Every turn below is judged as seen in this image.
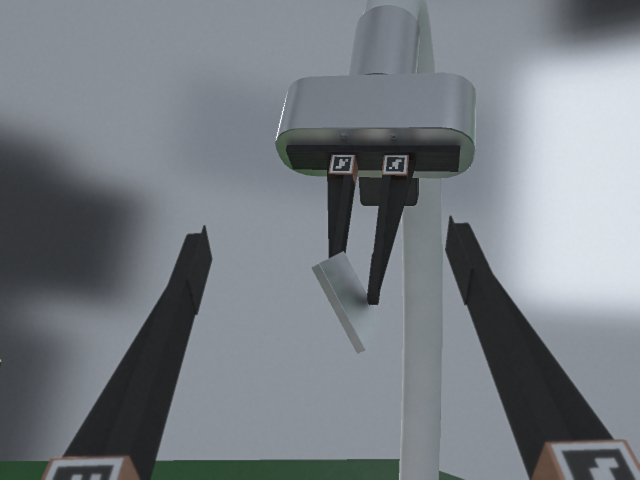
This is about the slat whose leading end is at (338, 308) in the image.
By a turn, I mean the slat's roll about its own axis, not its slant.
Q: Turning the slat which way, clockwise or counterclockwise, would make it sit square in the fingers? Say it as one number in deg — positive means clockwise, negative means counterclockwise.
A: 31
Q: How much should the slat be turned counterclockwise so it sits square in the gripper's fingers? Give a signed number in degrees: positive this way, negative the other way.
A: -31
